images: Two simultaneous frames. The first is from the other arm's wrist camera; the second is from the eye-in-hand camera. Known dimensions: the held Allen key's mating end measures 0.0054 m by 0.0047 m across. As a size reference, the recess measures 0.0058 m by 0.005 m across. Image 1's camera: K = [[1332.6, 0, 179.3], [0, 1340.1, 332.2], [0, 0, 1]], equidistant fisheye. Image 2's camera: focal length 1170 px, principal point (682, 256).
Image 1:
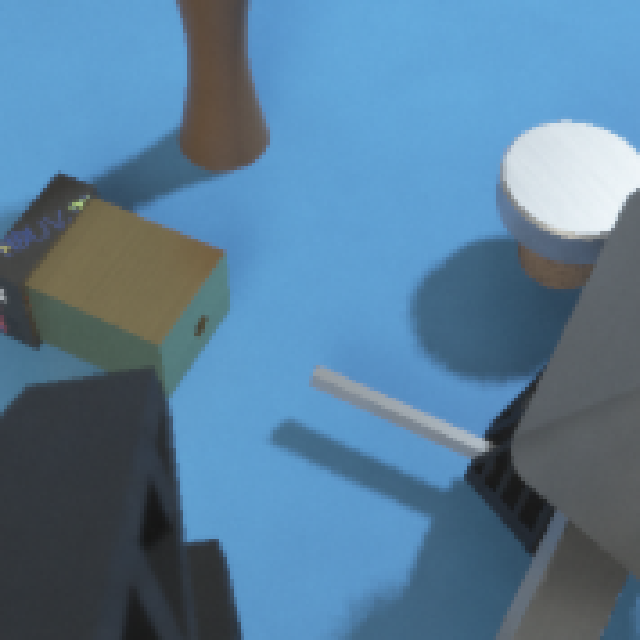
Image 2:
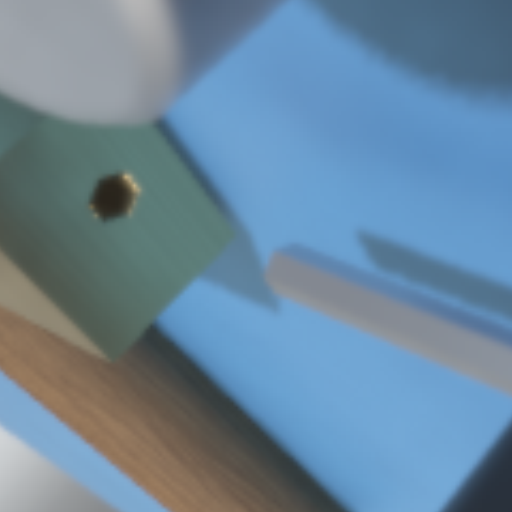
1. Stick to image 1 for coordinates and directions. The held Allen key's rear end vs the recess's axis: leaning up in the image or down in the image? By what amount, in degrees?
down, 1 deg
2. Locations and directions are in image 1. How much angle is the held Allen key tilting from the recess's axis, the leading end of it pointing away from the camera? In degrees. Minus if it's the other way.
0
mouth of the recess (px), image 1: (201, 325)
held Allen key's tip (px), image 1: (313, 375)
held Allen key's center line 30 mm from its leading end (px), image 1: (440, 432)
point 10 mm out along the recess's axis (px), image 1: (241, 343)
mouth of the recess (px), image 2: (114, 197)
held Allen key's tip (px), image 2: (283, 267)
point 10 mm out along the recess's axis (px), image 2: (170, 220)
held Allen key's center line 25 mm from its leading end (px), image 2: (472, 345)
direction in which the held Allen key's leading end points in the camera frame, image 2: [-0.84, -0.28, 0.47]
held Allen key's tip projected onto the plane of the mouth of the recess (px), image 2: (114, 197)
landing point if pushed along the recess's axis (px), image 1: (201, 325)
